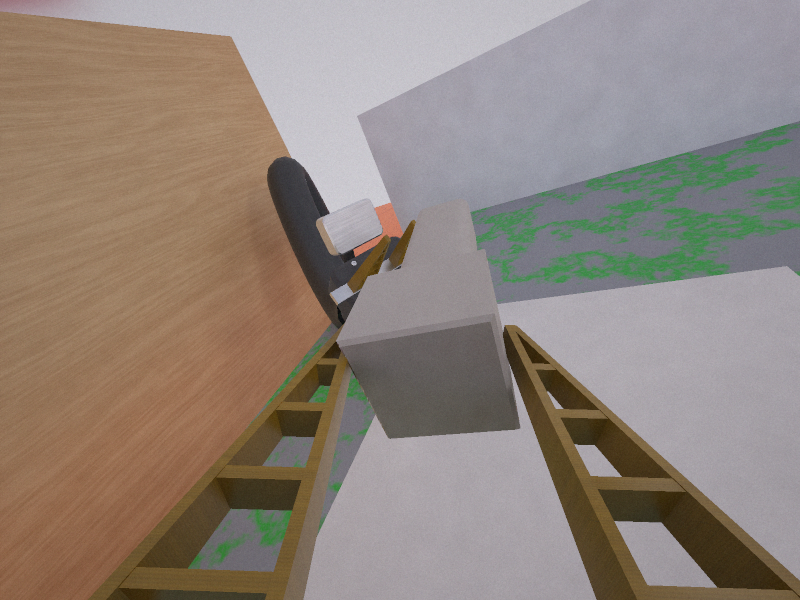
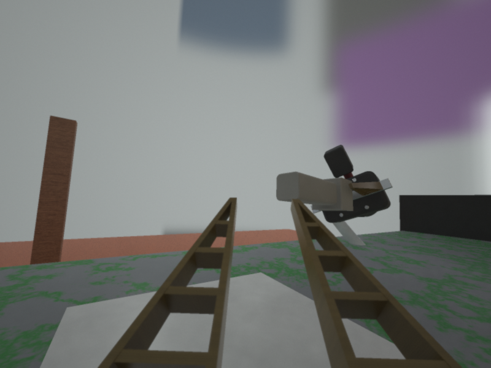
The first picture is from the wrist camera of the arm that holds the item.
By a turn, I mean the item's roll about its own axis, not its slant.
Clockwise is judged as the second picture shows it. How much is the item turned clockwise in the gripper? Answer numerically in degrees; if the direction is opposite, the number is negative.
19
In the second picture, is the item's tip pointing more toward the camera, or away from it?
toward
